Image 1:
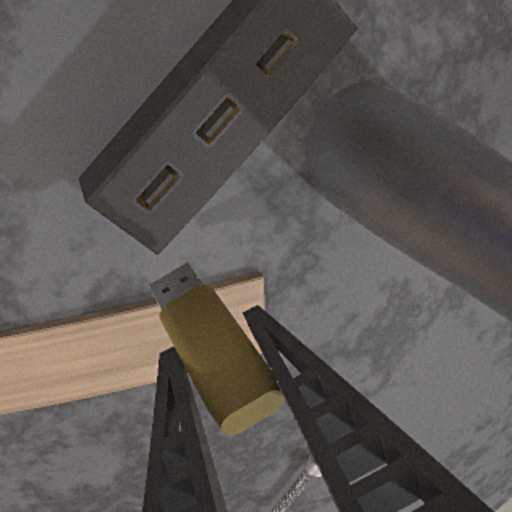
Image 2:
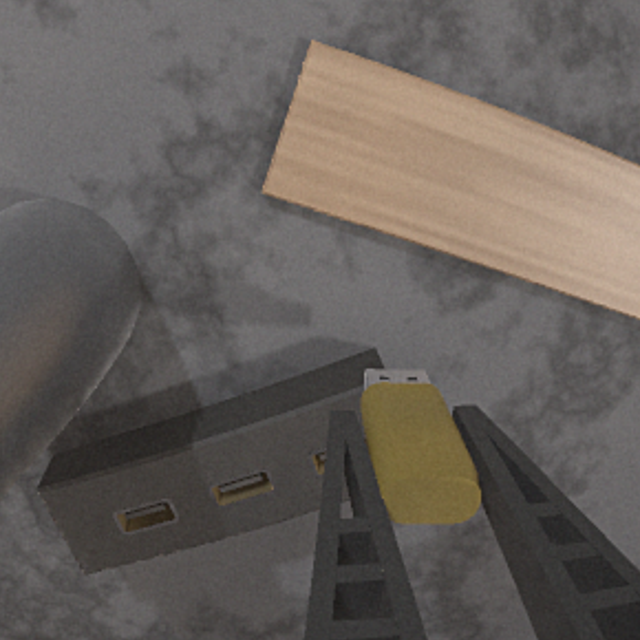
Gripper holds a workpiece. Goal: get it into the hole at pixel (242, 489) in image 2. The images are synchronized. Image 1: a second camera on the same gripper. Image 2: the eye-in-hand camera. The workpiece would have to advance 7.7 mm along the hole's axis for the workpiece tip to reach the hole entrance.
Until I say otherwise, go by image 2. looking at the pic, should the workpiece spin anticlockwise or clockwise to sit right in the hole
anticlockwise

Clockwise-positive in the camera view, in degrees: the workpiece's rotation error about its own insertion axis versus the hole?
21.5°

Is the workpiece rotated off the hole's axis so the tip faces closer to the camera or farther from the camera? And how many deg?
4.1 degrees farther

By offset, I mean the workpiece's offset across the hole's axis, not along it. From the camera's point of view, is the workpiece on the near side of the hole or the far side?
The near side.

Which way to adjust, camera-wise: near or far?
Far.

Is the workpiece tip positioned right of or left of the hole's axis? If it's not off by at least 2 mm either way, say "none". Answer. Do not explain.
Right

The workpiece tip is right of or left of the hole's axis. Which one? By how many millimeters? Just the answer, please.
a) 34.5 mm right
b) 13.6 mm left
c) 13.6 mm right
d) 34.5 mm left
a

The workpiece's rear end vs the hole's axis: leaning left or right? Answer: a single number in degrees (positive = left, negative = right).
3.3

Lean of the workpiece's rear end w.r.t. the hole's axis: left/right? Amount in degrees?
3.3 degrees left

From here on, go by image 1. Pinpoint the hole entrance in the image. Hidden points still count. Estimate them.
(218, 120)

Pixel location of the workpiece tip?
(170, 279)

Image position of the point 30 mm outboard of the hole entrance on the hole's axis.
(267, 160)

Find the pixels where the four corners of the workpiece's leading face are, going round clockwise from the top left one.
(147, 284), (187, 261), (193, 273), (154, 296)

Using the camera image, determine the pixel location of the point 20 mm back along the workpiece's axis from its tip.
(198, 324)

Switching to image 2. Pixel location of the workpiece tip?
(394, 379)

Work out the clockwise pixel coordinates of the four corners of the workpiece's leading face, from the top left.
(364, 368), (425, 369), (423, 390), (363, 390)

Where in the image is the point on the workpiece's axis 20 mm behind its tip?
(406, 418)

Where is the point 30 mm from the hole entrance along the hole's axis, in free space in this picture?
(239, 571)

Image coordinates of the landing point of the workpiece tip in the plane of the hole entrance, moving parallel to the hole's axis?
(387, 365)

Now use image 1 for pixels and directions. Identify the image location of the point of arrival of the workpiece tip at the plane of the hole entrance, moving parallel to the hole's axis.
(164, 264)

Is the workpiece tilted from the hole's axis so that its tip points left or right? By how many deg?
5.2 degrees left

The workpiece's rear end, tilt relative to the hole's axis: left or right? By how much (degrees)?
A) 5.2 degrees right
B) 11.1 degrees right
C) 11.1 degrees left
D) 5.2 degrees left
A
